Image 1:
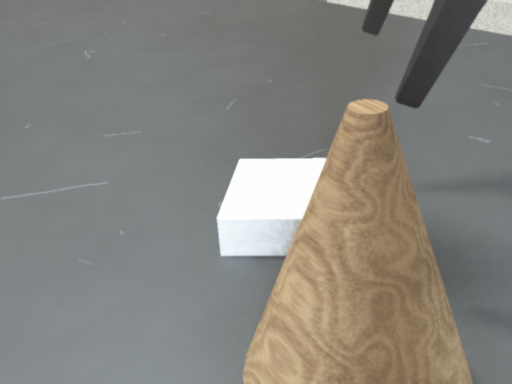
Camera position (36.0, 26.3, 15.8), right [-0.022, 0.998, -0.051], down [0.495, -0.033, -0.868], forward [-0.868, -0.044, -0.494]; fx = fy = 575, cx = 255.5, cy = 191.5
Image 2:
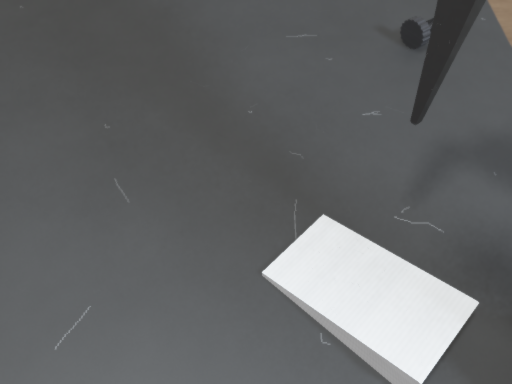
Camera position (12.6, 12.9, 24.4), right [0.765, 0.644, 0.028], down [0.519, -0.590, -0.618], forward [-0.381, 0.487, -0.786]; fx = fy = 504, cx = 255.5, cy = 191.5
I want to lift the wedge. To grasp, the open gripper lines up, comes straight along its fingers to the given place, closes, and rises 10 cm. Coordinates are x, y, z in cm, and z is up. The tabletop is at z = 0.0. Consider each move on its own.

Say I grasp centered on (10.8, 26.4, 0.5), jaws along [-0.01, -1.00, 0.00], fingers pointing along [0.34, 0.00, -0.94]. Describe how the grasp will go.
It's held firmly, and lifts cleanly.

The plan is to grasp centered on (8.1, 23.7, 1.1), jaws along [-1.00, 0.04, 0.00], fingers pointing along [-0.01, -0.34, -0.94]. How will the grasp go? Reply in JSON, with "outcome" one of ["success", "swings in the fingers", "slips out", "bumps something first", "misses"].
{"outcome": "bumps something first"}

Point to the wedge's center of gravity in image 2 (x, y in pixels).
(381, 305)

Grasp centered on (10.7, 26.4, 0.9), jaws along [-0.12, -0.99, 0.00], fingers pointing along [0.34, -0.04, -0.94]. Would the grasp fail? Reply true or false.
false

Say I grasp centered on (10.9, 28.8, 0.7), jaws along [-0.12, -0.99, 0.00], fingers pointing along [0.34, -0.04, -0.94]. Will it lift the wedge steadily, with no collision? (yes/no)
no

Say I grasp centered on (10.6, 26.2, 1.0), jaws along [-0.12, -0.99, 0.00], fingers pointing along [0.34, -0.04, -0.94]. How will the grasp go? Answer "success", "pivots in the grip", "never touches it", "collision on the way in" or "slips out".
success

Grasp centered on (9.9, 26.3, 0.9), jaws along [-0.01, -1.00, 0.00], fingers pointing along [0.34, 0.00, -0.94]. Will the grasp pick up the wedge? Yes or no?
Yes

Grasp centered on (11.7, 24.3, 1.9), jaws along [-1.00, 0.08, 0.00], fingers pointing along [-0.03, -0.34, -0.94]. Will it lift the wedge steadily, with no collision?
No

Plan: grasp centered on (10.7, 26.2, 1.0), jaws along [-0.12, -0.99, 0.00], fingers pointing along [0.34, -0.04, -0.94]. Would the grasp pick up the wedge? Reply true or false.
true

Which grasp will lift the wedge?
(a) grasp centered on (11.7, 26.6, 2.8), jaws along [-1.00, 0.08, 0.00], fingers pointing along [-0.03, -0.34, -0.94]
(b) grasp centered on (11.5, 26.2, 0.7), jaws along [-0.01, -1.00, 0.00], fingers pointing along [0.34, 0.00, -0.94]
(b)
